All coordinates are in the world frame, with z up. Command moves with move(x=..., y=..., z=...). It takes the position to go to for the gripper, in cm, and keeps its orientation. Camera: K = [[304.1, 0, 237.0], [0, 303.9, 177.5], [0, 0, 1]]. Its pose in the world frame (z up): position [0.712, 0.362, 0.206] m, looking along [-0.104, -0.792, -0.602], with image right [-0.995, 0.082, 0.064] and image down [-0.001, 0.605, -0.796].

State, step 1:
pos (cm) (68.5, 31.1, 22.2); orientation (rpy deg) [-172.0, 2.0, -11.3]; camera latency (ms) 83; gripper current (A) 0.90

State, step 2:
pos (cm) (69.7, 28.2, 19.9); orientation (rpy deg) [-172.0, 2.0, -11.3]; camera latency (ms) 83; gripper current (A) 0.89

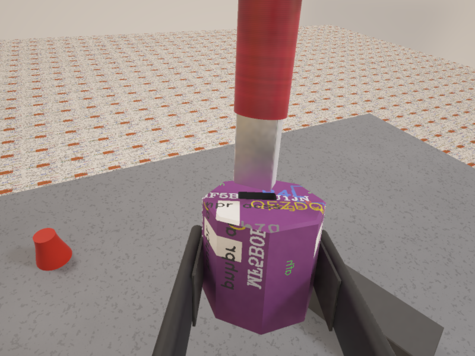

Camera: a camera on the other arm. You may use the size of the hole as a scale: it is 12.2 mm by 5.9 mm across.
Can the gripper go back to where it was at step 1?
move(x=68.5, y=31.1, z=22.2)
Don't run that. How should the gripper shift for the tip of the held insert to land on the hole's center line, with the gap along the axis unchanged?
move(x=69.5, y=27.9, z=19.8)
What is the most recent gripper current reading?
0.89 A
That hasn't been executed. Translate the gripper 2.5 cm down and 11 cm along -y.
move(x=69.7, y=17.2, z=17.4)
